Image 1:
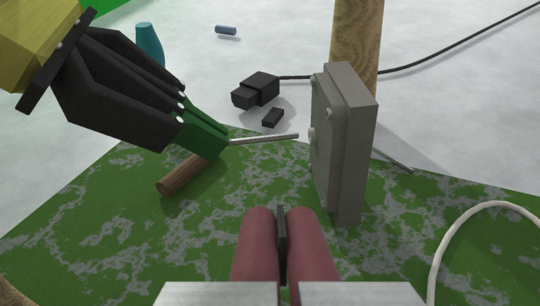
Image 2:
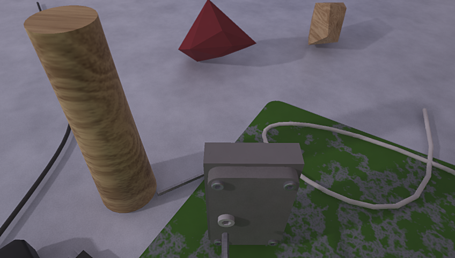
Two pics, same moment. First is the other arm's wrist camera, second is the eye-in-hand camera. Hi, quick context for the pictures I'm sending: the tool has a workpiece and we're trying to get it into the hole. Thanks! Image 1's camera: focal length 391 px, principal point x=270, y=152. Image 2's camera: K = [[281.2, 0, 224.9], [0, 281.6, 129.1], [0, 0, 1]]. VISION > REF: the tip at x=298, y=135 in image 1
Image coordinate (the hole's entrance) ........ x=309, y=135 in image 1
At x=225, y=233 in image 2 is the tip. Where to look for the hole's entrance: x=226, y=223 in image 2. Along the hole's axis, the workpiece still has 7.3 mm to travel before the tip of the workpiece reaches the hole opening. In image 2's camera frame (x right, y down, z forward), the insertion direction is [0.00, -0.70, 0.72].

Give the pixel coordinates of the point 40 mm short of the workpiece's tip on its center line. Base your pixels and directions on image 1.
x=237, y=141
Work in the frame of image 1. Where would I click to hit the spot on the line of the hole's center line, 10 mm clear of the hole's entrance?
x=294, y=137
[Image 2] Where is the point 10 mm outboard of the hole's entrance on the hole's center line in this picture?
x=226, y=239
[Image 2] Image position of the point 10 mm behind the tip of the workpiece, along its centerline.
x=225, y=250
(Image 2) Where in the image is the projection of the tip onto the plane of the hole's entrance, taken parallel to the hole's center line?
x=225, y=222
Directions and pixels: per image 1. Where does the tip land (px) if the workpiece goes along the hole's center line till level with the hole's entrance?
x=309, y=133
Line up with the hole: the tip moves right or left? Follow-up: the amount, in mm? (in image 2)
right, 0.5 mm
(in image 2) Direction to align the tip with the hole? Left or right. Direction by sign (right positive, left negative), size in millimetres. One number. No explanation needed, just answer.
0.5
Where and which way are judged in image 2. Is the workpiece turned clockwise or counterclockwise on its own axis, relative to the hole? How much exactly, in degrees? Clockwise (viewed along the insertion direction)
Hard to tell from this view: probably between 8.0° clockwise and 35.0° counterclockwise. A closer look or another angle would help.
